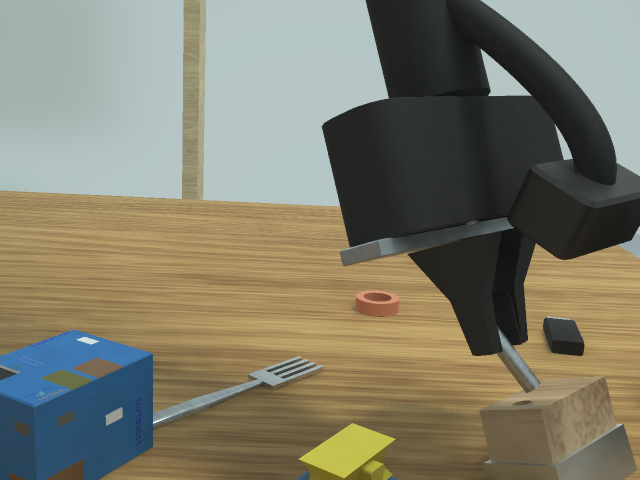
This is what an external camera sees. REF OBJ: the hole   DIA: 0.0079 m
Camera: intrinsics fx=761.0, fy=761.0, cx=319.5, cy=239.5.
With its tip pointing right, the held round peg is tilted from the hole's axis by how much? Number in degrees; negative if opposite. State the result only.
24
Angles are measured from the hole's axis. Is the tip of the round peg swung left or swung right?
It's swung right.
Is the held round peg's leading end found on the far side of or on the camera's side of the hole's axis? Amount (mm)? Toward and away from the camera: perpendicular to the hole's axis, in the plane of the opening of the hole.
camera's side, 4.0 mm
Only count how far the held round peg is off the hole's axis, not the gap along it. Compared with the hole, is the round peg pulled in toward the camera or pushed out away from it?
Pulled in
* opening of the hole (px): (522,403)
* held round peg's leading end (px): (533,387)
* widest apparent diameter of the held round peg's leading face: 18 px
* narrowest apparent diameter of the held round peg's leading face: 5 px
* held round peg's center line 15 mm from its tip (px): (510,357)
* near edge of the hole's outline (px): (522,405)
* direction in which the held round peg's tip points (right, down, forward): [0.60, 0.80, -0.04]
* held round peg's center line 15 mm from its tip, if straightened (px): (524,350)
